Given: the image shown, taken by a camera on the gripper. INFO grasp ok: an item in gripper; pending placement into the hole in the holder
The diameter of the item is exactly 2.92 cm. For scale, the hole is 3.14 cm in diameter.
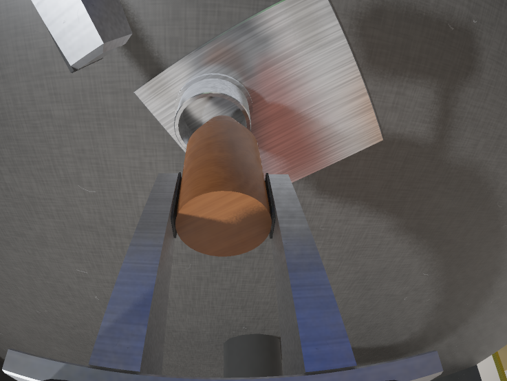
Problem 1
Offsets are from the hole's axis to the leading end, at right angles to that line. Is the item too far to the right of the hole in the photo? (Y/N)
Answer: Y
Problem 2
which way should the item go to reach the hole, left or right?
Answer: left
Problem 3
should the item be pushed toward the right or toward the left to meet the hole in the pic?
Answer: toward the left
